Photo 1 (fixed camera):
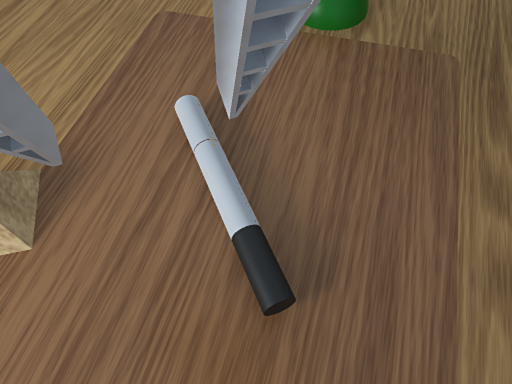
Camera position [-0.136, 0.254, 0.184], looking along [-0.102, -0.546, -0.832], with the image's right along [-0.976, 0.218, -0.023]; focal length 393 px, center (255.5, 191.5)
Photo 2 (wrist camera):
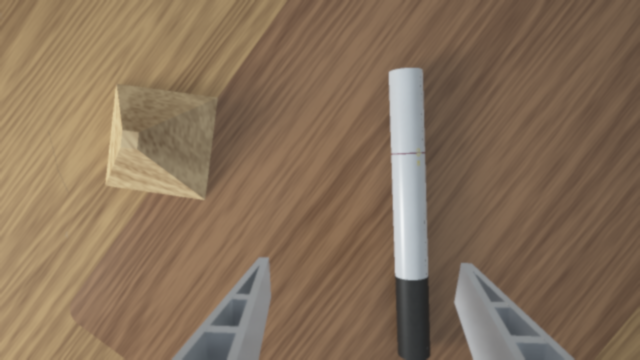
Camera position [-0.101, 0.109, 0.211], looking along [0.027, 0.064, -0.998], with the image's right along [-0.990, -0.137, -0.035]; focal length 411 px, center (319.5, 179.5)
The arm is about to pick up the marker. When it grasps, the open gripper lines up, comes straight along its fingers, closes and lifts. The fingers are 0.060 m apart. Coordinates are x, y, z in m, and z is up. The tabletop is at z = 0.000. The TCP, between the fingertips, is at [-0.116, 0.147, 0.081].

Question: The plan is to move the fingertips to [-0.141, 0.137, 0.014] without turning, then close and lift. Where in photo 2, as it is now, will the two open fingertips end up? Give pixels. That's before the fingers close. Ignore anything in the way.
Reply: [346, 222] and [472, 225]

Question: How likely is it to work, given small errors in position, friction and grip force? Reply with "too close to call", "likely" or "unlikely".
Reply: too close to call

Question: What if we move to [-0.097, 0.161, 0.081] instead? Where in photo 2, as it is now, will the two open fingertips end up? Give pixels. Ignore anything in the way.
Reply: [205, 310] and [390, 316]
